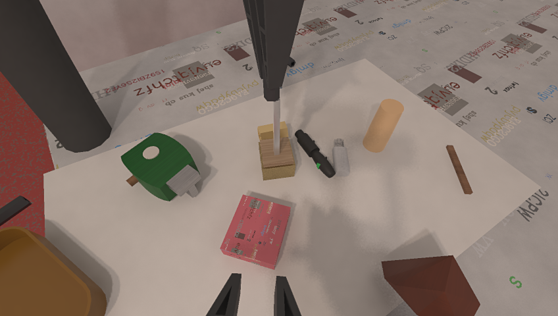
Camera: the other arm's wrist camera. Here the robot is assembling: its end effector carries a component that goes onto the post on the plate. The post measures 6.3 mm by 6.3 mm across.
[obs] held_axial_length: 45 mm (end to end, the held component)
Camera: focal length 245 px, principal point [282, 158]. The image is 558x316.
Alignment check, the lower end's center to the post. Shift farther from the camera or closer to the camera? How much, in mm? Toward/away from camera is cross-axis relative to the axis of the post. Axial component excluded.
0 mm
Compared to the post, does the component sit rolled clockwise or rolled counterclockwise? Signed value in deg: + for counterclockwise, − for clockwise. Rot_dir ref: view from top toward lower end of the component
-13.1
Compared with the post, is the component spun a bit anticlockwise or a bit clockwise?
clockwise
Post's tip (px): [276, 98]
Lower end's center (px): [271, 97]
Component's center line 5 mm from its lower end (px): [271, 92]
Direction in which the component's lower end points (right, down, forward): [0.00, 0.71, 0.71]
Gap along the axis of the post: 1 mm
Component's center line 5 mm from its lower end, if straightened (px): [271, 93]
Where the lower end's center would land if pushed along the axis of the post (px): [271, 98]
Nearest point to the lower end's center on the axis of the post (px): [276, 97]
